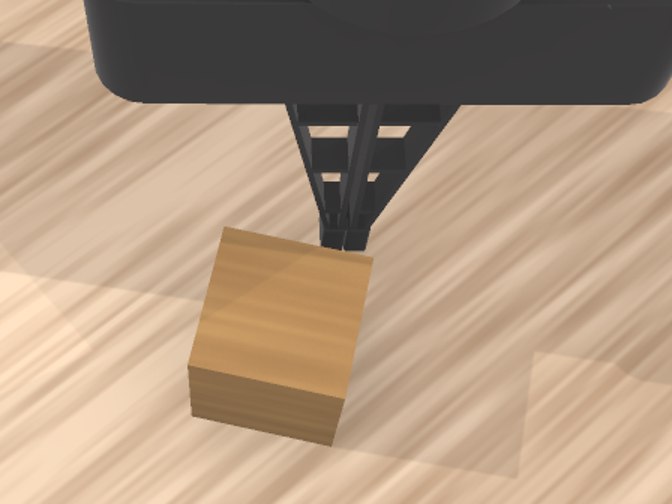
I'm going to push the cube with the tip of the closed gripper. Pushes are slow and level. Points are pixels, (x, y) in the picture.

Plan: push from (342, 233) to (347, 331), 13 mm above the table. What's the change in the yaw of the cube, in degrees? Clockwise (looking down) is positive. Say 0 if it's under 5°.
22
